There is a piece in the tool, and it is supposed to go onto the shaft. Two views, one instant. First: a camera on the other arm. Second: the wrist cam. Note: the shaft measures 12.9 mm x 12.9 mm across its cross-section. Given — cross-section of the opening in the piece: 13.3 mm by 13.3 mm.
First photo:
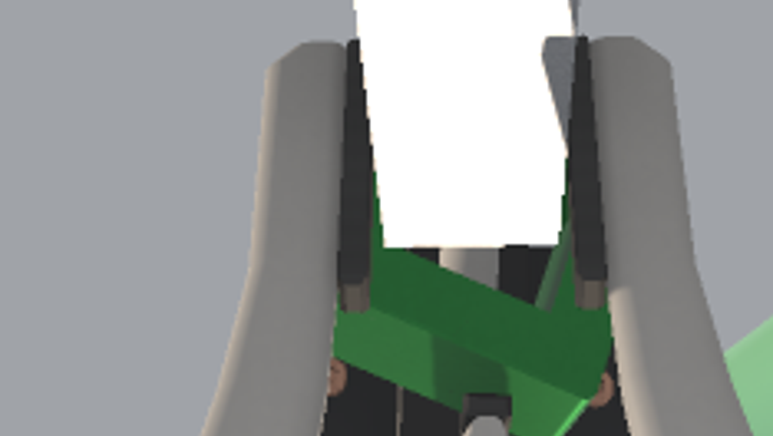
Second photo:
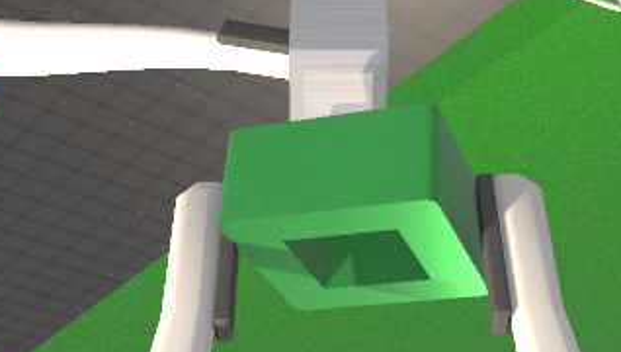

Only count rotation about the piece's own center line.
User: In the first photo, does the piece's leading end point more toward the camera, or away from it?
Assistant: Toward
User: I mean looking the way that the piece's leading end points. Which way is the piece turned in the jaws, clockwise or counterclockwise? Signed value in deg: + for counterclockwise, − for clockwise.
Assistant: 18
